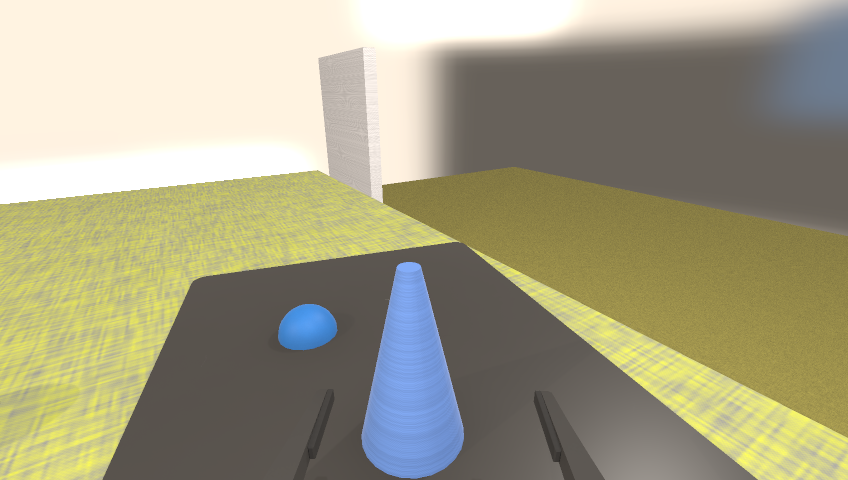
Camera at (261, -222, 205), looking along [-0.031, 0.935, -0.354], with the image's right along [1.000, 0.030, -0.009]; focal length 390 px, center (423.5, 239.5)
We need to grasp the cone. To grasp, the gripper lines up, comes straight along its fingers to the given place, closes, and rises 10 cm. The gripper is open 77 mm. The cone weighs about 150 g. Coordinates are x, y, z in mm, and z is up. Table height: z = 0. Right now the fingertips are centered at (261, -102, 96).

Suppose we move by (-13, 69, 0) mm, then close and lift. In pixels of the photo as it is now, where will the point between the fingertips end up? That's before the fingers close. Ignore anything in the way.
(411, 303)

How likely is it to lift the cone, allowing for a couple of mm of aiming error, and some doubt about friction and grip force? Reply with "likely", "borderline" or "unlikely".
borderline

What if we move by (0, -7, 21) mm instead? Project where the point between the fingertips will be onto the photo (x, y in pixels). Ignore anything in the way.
(433, 363)

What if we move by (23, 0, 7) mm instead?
(494, 382)

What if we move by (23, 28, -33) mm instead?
(481, 408)
